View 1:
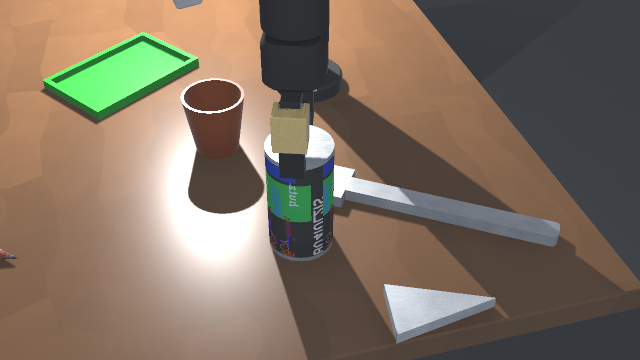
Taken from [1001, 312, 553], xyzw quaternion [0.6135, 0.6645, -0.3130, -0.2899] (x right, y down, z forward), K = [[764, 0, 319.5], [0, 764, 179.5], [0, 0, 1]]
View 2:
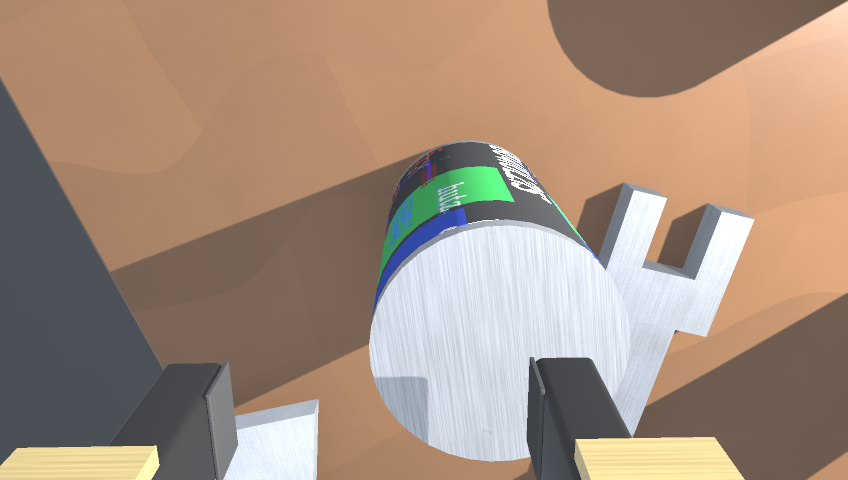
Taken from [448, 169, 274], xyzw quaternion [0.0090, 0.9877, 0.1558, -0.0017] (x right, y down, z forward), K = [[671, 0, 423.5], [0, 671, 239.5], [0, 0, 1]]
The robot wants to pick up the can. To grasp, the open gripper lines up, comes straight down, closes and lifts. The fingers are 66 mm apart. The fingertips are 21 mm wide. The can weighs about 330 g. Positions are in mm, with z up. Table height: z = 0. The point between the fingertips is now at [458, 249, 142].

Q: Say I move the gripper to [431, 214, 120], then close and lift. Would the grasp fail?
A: Yes

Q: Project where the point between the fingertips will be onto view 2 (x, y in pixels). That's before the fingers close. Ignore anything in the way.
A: [493, 222]
